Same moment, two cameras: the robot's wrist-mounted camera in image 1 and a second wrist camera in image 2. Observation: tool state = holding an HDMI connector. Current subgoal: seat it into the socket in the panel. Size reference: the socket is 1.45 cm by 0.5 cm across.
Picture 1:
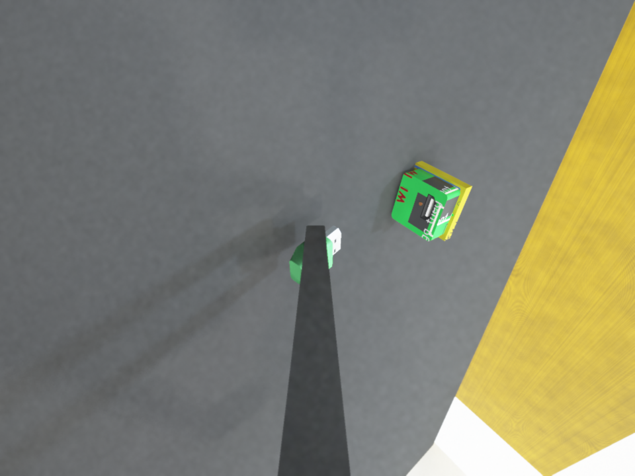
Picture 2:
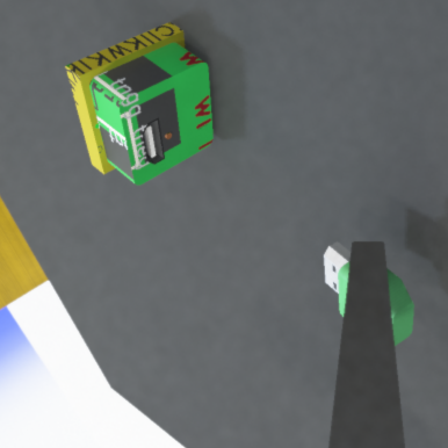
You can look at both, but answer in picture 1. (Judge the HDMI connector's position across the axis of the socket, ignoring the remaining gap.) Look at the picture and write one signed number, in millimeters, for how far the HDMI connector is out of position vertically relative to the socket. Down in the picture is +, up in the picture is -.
-3.3 mm
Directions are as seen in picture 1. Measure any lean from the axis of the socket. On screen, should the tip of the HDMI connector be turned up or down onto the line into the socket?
down
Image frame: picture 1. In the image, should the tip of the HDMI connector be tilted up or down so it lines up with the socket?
down
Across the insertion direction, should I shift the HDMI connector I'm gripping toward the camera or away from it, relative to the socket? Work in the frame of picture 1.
I should shift it toward the camera.
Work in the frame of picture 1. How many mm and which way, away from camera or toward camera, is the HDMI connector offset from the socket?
2.4 mm away from the camera.
